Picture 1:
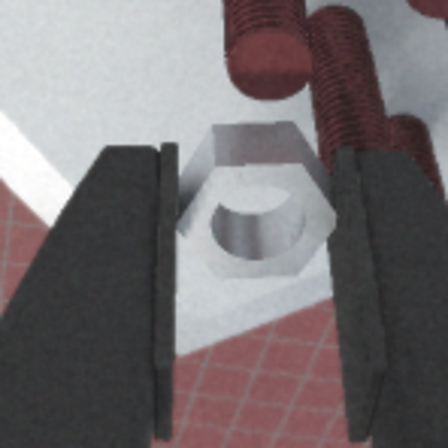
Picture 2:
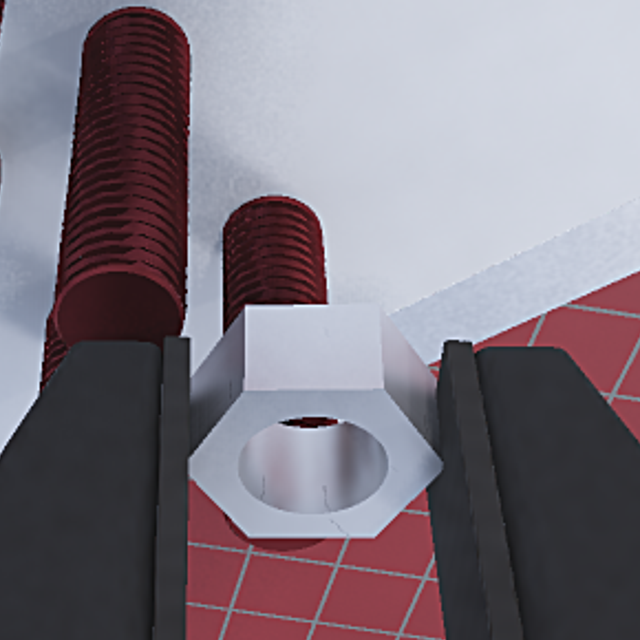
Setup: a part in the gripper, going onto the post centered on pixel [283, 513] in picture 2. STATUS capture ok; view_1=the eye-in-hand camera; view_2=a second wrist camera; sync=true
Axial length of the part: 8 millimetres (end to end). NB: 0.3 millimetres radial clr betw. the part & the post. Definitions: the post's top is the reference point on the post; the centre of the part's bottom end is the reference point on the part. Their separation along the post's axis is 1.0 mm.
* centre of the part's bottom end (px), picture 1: [253, 178]
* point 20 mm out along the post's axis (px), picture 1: [283, 192]
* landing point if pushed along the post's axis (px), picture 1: [252, 173]
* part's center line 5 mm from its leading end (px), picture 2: [311, 430]
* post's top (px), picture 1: [270, 68]
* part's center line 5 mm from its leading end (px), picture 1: [256, 204]
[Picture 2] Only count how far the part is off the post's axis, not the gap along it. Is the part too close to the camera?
Yes.
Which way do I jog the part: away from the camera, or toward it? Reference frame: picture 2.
away
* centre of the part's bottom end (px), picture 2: [310, 380]
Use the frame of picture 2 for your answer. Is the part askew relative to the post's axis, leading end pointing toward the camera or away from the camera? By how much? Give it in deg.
toward, 5°
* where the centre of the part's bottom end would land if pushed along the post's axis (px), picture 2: [310, 371]
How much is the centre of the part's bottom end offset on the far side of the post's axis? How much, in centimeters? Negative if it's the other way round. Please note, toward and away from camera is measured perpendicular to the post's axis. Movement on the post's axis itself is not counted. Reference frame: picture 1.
1.5
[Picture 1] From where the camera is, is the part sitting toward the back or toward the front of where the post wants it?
back
